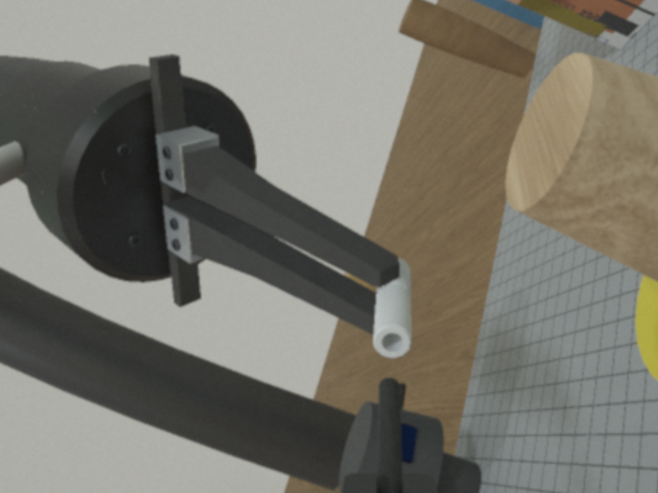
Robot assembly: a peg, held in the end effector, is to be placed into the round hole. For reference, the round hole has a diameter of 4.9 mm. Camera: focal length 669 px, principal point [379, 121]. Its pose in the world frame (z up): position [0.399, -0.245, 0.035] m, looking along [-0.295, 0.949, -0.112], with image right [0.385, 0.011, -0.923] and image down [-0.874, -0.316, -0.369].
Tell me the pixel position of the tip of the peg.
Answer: [389, 386]
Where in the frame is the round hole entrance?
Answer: [392, 342]
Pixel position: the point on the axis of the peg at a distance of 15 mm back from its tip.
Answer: [389, 439]
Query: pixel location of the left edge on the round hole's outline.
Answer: [381, 341]
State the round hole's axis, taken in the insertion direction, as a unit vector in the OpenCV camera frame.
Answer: [0.04, -0.28, 0.96]
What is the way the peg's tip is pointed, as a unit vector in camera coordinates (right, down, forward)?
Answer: [0.01, -0.29, 0.96]
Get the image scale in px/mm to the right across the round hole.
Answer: 4.4
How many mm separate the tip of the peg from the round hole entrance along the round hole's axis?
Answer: 10 mm
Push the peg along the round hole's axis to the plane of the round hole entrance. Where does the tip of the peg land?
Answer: [390, 356]
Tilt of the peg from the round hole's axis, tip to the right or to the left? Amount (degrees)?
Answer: 1° left
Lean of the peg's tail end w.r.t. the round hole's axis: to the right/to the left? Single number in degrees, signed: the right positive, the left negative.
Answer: 1
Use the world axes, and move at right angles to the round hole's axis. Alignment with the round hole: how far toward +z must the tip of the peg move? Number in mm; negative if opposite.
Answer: 1
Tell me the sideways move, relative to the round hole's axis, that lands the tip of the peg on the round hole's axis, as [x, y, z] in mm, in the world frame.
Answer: [3.5, 0.1, 1.0]
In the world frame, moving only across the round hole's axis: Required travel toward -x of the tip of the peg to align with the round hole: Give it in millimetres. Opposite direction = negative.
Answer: -4
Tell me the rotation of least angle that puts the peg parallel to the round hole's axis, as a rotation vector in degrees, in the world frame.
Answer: [-2, 0, 1]
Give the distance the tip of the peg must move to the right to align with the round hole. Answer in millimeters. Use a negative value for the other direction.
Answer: 0
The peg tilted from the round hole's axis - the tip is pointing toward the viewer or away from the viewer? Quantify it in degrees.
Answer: 1° toward
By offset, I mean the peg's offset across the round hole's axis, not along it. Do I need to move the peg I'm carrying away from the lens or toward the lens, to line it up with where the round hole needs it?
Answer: I need to move it toward the lens.
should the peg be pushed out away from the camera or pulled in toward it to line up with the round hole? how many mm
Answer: pulled in toward the camera, 4 mm
